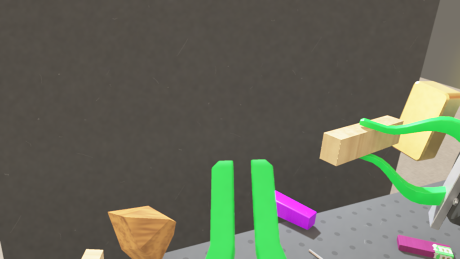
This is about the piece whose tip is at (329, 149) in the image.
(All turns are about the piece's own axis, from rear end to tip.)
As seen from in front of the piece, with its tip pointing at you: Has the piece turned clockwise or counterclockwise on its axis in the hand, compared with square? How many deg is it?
Counterclockwise, 10°
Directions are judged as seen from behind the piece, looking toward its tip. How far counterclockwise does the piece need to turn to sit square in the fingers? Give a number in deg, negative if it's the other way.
10
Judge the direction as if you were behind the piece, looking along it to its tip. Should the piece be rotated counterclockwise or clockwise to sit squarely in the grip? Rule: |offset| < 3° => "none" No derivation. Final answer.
Counterclockwise
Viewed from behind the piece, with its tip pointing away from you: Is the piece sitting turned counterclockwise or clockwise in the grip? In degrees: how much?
Clockwise, 10°
